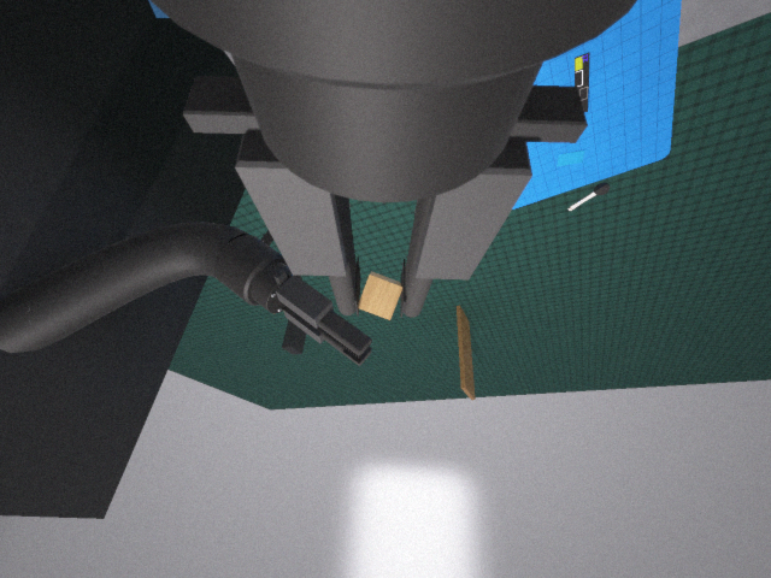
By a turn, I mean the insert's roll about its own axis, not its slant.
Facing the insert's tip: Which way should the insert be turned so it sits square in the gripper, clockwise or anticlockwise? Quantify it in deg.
19° clockwise

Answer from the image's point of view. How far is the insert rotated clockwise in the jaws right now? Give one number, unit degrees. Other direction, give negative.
19
